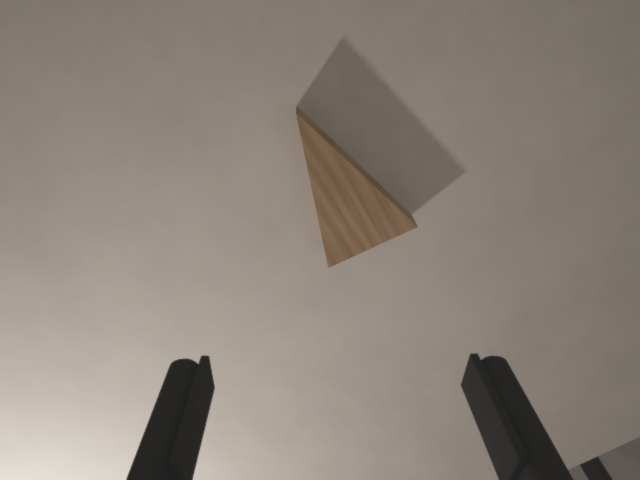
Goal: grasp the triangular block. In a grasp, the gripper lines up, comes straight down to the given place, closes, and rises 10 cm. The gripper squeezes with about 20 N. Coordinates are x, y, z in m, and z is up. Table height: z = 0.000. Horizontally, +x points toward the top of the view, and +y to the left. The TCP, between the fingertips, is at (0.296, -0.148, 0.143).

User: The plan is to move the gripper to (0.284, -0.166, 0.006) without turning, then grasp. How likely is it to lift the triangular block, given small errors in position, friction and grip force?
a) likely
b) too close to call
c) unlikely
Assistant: a

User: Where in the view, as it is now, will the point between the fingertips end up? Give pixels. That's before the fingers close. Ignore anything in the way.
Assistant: (352, 206)

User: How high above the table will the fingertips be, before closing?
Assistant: 0.006 m
